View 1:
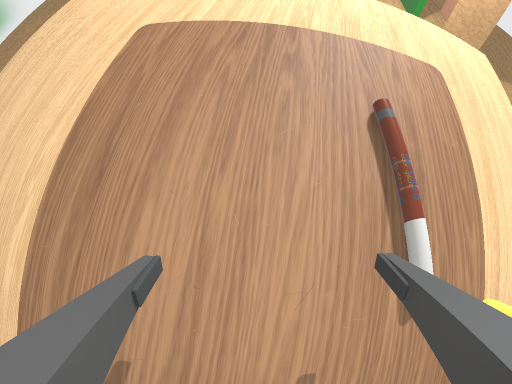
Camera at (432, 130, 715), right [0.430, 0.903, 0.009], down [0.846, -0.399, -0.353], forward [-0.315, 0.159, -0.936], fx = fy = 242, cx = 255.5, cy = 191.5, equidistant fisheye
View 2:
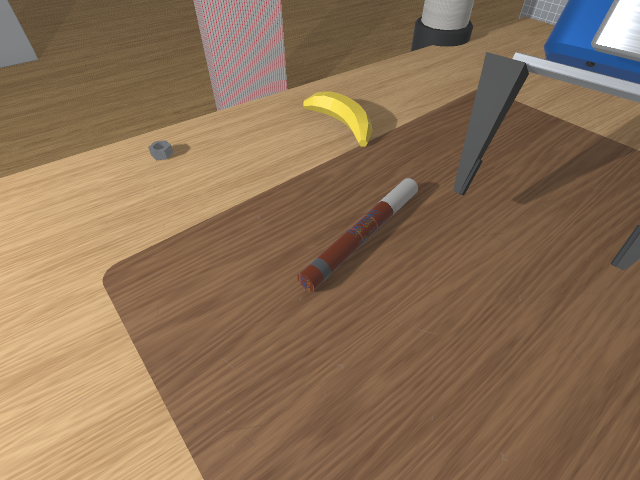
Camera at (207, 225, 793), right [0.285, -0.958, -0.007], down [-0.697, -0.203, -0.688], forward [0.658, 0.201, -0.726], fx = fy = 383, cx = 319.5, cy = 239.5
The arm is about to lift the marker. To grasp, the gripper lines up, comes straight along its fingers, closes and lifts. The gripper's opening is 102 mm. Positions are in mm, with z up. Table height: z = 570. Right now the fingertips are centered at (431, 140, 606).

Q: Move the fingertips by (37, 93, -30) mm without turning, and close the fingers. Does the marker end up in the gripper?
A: Yes

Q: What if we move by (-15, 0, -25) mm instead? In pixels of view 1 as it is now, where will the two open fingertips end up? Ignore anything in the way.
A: (168, 242) and (343, 242)

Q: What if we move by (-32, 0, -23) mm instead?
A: (158, 216) and (331, 216)

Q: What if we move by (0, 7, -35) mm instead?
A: (193, 262) and (358, 259)

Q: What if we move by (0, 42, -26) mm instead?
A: (245, 236) and (403, 231)
